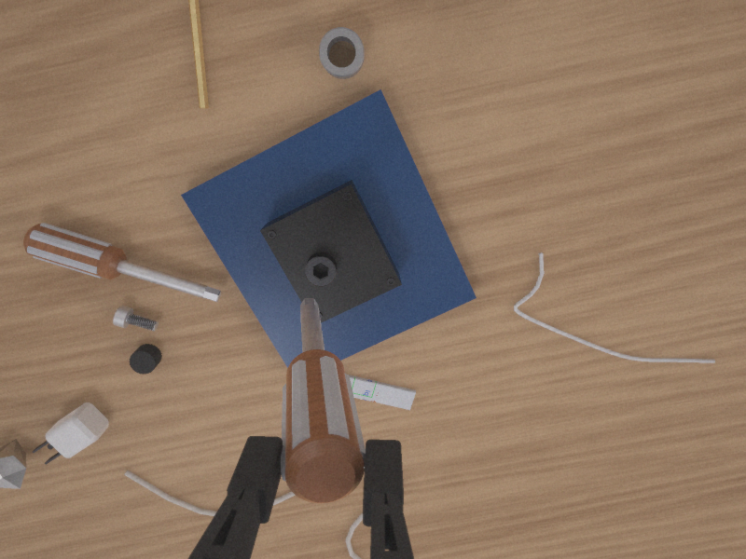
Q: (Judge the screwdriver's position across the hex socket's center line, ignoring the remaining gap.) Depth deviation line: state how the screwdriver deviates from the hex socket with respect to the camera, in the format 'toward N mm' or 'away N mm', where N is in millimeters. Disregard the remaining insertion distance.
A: away 2.0 mm
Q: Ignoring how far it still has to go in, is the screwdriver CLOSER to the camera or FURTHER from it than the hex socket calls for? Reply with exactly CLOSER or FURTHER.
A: FURTHER
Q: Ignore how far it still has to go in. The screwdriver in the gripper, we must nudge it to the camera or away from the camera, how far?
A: To the camera, 2.0 mm.
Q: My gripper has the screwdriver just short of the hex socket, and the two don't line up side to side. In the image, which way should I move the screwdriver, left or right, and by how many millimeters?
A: Right, 1.1 mm
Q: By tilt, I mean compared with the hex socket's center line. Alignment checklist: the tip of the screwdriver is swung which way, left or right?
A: left
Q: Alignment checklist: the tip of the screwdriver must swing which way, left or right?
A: right
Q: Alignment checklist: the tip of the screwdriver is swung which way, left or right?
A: left
